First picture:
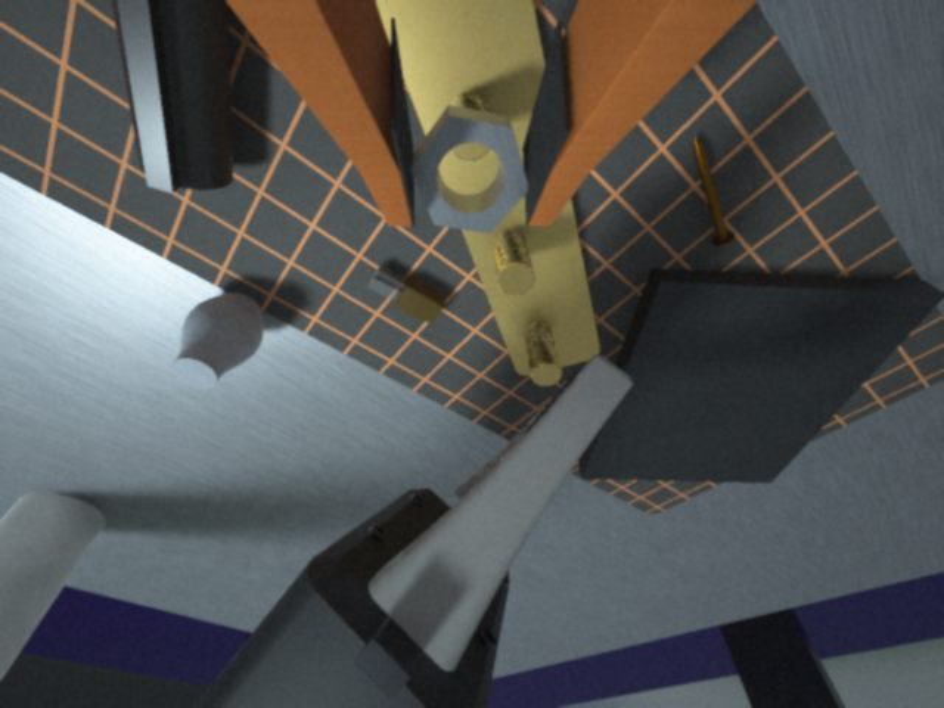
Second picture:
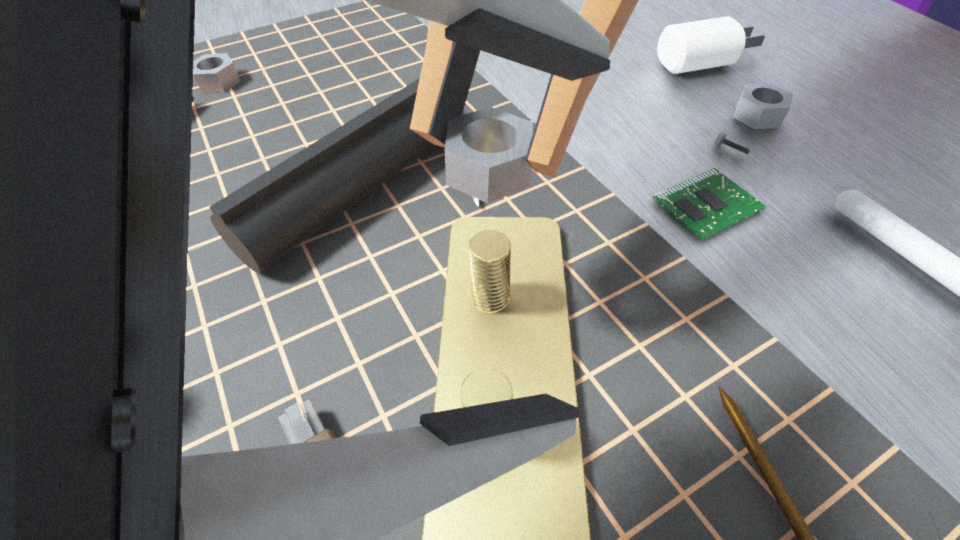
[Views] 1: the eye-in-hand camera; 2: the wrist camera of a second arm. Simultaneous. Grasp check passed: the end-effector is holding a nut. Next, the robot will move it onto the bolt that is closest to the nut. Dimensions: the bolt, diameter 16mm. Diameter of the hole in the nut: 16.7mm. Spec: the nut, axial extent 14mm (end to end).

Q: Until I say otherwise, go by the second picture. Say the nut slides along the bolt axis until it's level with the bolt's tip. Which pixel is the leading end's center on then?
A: (489, 241)
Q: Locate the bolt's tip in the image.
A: (489, 243)
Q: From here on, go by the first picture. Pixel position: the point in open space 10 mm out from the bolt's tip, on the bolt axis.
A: (470, 144)
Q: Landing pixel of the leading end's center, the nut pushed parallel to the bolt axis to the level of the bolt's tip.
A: (468, 133)
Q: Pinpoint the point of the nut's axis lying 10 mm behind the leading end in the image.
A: (470, 175)
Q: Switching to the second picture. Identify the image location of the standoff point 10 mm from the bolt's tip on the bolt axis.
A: (489, 224)
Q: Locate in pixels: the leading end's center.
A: (488, 171)
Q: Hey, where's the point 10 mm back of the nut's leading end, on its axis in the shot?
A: (489, 145)
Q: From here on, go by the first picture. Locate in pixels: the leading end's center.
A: (468, 163)
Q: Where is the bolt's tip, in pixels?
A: (469, 136)
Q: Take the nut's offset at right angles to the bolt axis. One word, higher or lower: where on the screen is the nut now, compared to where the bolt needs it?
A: higher
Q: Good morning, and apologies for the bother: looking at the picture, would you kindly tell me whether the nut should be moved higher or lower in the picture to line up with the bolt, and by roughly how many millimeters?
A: Lower, by 1.0 mm
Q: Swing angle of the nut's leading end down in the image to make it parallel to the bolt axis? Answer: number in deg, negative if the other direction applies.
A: -1
